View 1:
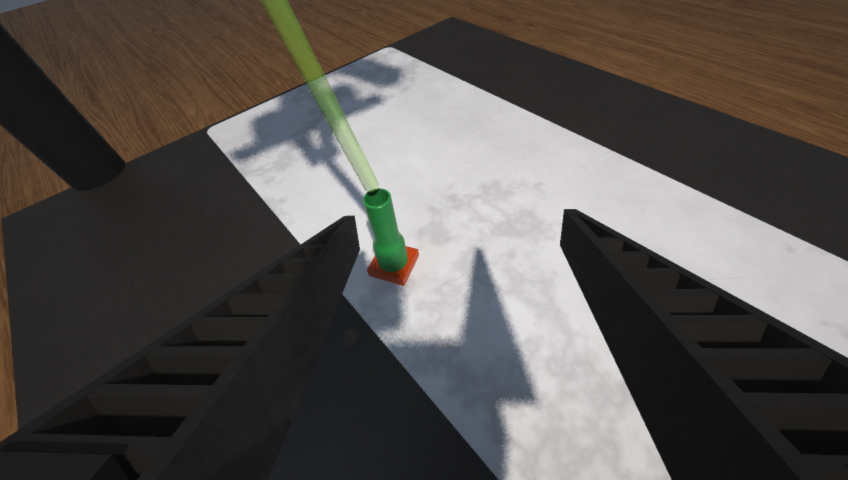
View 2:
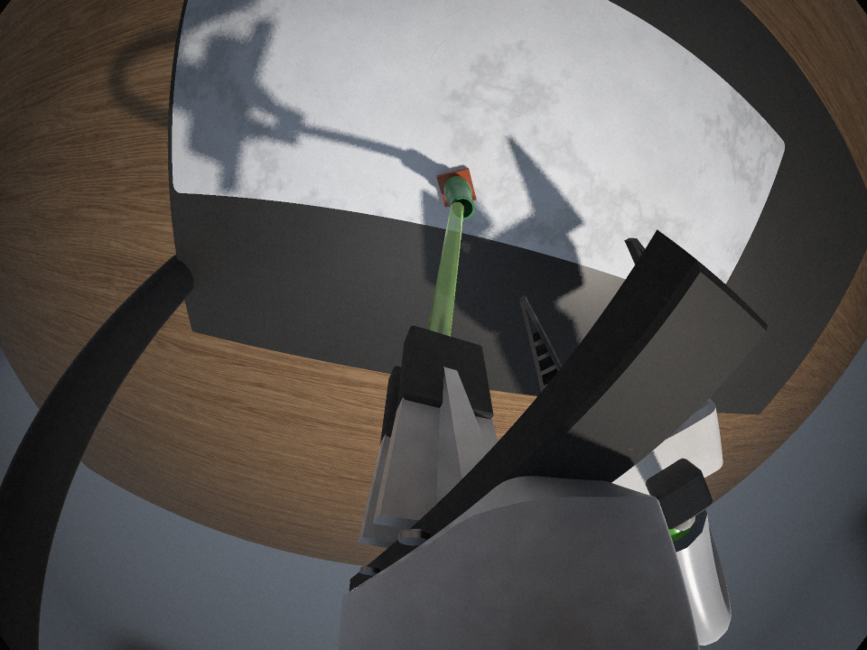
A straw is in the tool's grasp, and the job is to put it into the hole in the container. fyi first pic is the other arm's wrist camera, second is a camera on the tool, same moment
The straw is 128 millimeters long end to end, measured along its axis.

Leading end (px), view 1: (371, 186)
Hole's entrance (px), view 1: (376, 197)
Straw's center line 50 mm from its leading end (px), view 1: (327, 102)
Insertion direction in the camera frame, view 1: [0.09, 0.63, 0.78]
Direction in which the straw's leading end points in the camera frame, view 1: [0.25, 0.58, 0.77]
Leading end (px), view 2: (457, 208)
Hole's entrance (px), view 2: (462, 208)
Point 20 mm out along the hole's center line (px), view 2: (465, 218)
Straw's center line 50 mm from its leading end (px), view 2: (451, 250)
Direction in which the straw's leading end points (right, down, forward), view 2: [0.12, -0.69, 0.72]
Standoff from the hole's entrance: 5 mm
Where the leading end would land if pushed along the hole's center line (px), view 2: (456, 205)
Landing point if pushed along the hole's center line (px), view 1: (373, 193)
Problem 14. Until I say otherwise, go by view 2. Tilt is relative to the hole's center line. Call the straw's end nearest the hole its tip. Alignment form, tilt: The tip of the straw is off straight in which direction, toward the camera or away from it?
The tip is off straight by 5° toward the camera.
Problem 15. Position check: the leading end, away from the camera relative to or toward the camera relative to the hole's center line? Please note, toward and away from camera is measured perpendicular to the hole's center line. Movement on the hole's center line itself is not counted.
Toward
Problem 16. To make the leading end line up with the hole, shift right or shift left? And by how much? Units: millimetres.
Right, 3 mm
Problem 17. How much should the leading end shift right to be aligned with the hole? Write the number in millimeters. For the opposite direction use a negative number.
3
